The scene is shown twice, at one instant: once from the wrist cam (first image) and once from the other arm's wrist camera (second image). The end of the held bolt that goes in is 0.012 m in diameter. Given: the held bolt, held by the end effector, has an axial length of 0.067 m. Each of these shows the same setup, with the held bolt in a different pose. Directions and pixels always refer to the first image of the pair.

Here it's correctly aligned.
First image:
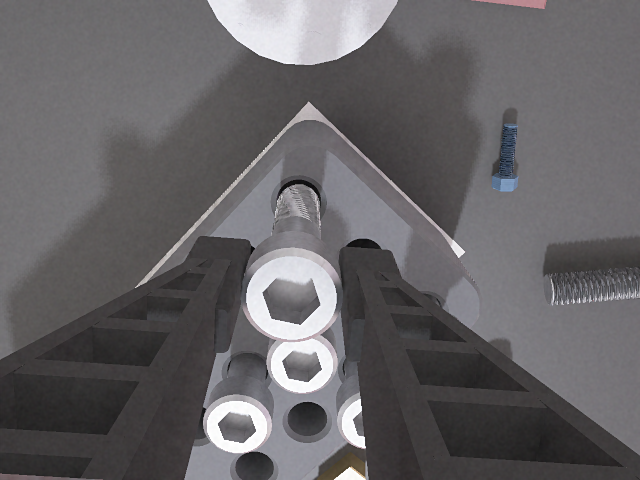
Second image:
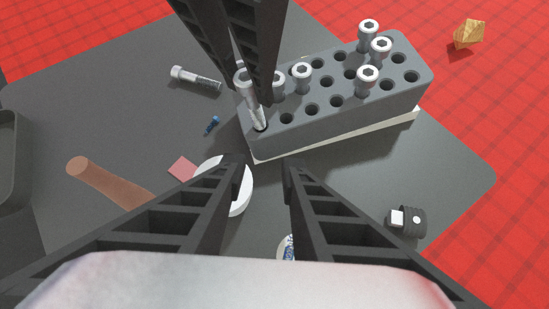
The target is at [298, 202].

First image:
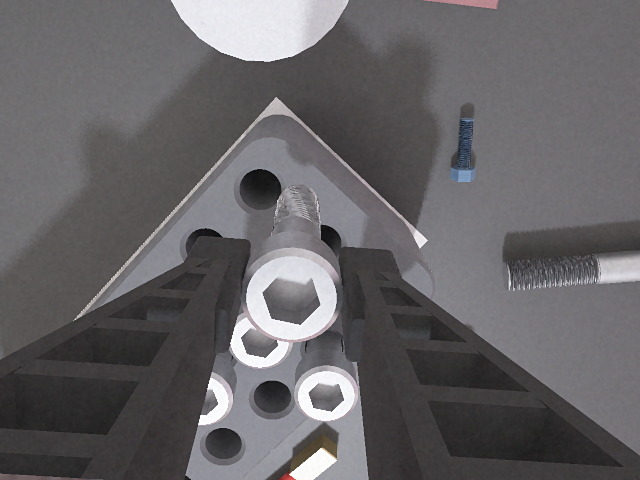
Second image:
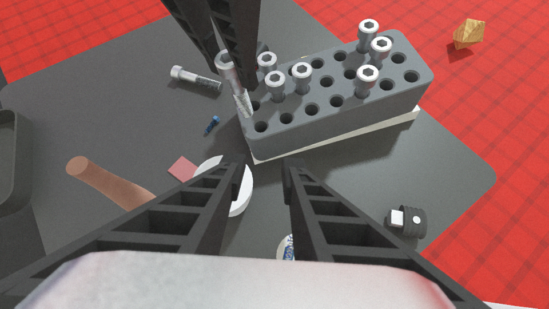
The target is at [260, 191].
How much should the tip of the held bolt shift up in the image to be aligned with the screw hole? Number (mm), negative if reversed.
0.5
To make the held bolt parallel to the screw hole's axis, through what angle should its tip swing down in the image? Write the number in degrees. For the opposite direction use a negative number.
0.0
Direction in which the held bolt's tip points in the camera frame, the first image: [-0.01, -0.31, 0.95]
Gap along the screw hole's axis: 13.8 mm

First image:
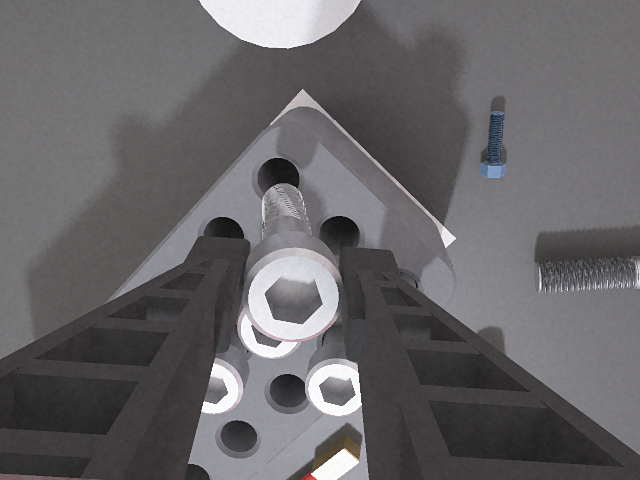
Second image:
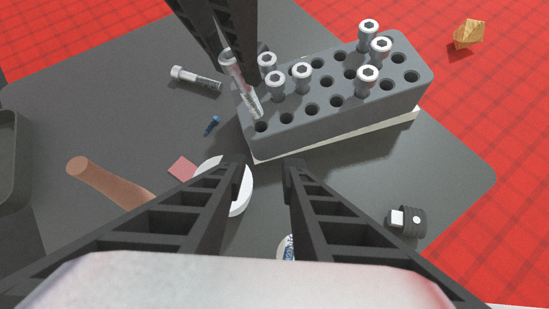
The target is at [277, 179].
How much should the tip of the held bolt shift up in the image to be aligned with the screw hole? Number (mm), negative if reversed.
4.0
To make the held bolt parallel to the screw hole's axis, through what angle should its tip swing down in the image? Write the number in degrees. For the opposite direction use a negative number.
1.1
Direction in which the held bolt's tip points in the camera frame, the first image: [-0.08, -0.31, 0.95]
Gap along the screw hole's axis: 12.6 mm

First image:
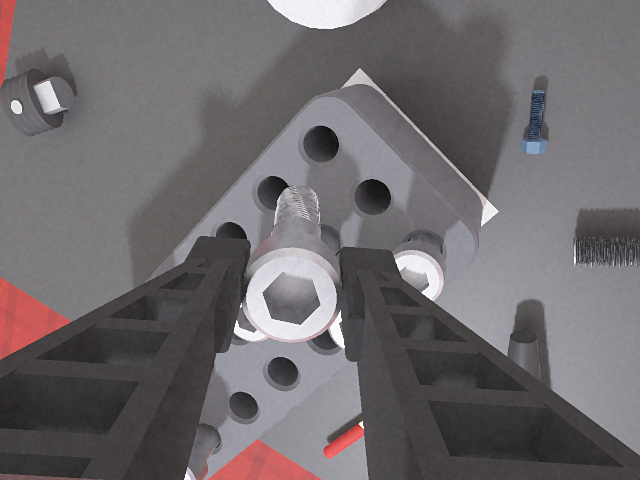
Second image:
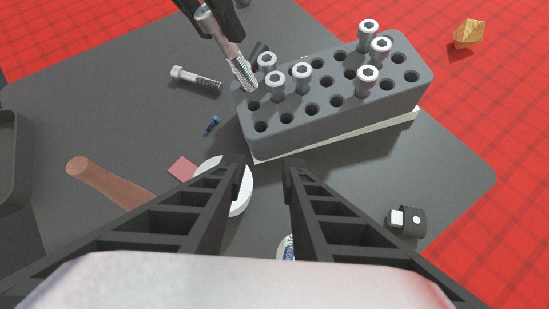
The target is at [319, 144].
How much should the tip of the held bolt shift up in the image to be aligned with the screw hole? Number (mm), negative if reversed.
9.9
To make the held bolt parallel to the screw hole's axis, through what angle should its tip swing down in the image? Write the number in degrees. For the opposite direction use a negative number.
0.1
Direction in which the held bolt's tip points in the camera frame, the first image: [-0.01, -0.31, 0.95]
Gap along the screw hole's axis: 42.8 mm

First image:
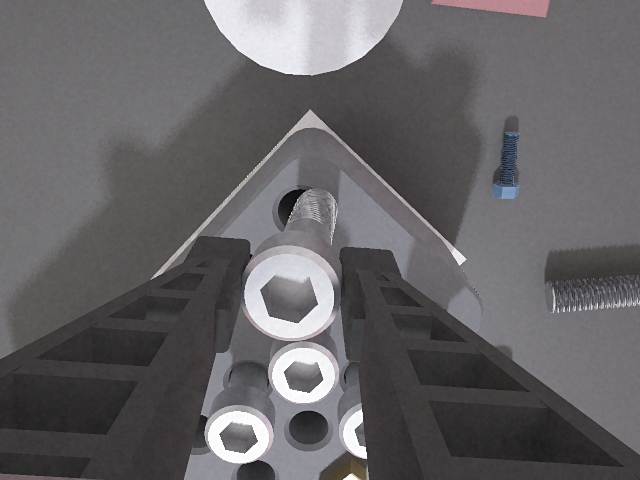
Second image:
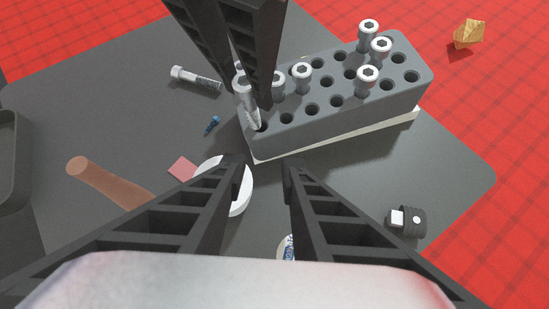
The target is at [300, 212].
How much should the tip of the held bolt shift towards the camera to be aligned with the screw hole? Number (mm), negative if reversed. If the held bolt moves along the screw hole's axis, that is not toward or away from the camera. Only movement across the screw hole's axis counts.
-1.6
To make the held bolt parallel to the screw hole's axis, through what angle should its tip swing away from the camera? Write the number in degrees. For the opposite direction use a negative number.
-1.2
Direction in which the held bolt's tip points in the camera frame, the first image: [0.07, -0.29, 0.96]
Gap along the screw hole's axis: 0.6 mm

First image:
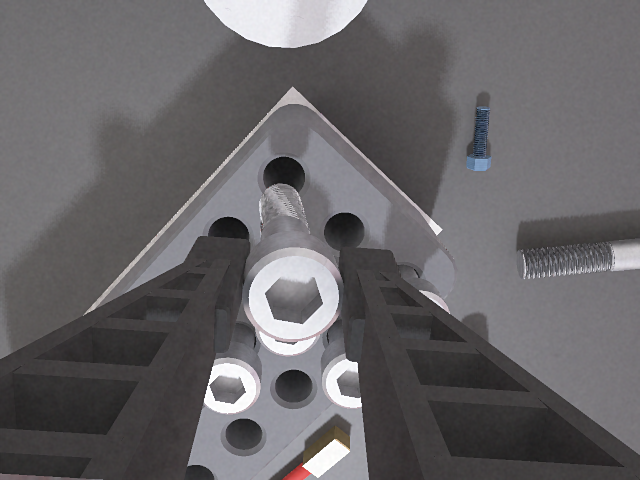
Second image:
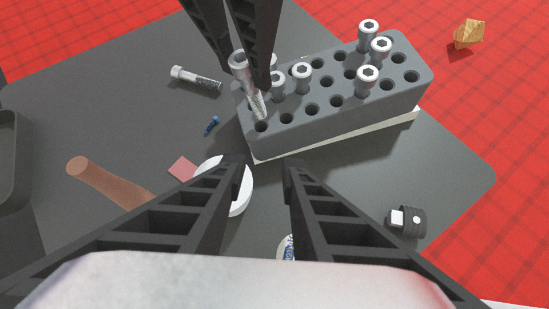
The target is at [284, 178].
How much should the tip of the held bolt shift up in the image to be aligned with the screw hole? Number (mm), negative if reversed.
3.9
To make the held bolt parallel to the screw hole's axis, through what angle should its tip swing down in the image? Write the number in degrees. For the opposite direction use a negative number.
0.1
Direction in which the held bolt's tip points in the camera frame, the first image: [-0.10, -0.31, 0.95]
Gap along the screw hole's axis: 14.4 mm
